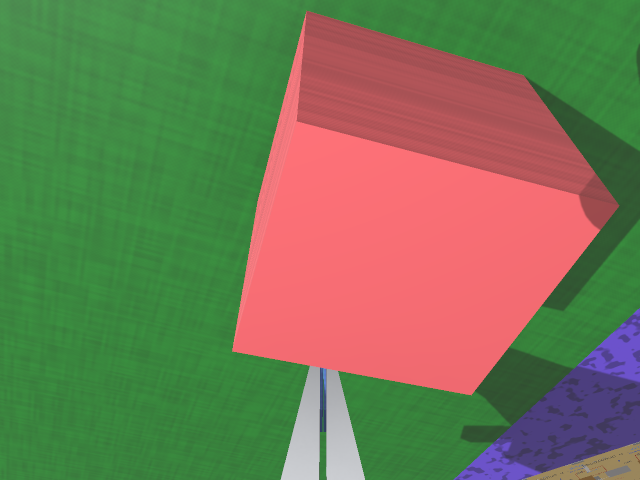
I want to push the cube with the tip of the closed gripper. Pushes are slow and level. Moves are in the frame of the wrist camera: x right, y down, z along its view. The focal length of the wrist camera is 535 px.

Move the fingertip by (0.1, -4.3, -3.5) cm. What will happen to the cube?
It slides, and turns clockwise by about 25° (seen from above).

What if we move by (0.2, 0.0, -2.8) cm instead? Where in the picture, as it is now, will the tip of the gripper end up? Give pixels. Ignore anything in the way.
(333, 396)

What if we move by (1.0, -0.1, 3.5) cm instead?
(350, 339)

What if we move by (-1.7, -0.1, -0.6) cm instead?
(259, 367)

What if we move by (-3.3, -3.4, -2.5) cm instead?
(179, 242)

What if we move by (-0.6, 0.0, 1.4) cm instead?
(303, 356)

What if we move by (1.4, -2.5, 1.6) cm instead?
(367, 272)
